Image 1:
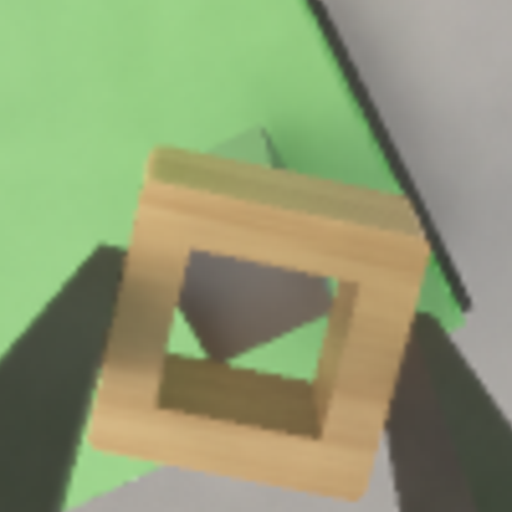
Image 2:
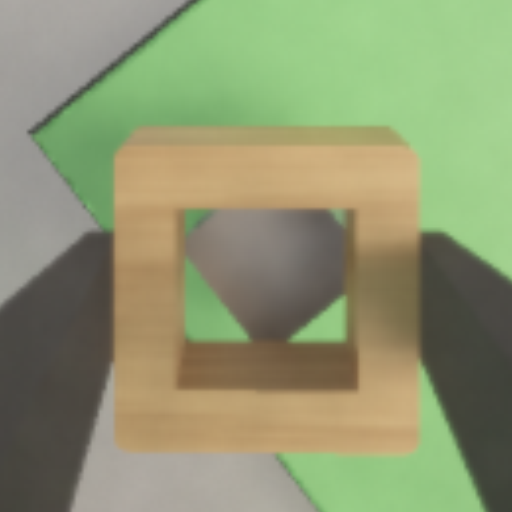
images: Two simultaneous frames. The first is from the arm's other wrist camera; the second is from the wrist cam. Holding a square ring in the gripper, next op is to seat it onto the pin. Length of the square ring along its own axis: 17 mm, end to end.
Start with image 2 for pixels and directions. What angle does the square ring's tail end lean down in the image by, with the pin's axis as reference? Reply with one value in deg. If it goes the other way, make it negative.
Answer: 5

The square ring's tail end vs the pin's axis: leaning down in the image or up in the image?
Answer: Down

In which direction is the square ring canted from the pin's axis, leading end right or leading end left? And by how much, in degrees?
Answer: Left, 4 degrees

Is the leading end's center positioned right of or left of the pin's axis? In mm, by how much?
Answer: Left, 1 mm
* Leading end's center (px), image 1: (254, 294)
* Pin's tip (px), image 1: (243, 284)
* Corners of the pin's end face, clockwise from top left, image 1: (148, 257), (275, 196), (336, 310), (212, 368)
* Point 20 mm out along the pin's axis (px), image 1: (252, 358)
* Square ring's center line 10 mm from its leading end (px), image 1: (255, 323)
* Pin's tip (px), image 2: (275, 256)
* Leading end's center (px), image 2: (265, 260)
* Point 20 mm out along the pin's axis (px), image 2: (267, 286)
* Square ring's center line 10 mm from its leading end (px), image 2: (265, 281)
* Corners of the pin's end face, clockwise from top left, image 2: (176, 244), (285, 155), (376, 268), (265, 359)
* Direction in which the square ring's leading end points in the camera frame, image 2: [0.02, 0.01, 1.00]
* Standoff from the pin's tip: 3 mm
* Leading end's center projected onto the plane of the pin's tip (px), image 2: (266, 257)
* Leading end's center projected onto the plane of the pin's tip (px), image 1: (253, 285)
